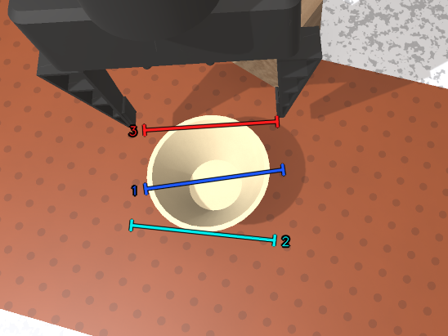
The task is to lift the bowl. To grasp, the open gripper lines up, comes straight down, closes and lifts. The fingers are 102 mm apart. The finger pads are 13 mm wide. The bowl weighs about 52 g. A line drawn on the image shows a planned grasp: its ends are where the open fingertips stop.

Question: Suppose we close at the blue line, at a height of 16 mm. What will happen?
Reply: It's held firmly, and lifts cleanly.
